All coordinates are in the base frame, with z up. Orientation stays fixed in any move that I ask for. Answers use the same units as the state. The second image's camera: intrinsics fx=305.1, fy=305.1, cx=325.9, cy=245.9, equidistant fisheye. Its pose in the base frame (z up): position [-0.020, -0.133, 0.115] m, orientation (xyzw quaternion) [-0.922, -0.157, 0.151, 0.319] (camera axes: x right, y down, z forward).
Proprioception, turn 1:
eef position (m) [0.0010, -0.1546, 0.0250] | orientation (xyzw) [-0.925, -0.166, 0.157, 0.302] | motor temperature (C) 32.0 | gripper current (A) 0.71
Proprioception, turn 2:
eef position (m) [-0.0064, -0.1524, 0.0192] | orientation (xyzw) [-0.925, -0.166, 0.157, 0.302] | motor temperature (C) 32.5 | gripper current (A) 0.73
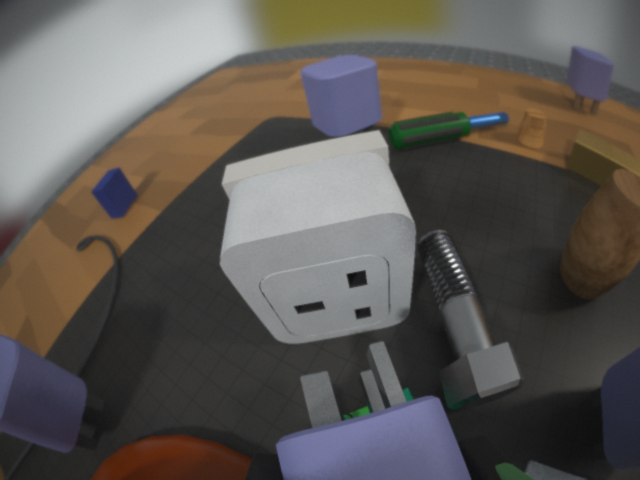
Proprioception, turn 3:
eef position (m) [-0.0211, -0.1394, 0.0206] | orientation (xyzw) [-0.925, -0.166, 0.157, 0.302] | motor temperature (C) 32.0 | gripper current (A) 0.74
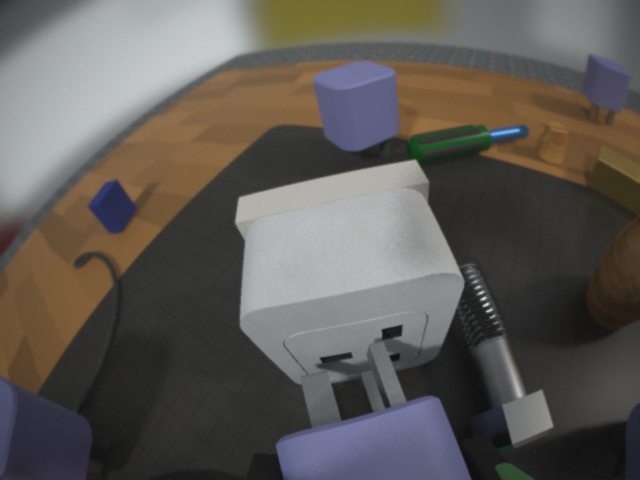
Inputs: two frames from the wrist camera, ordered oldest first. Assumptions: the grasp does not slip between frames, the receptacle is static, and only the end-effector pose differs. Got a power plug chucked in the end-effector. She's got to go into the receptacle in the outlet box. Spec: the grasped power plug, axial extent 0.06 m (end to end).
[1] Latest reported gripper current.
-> 0.74 A
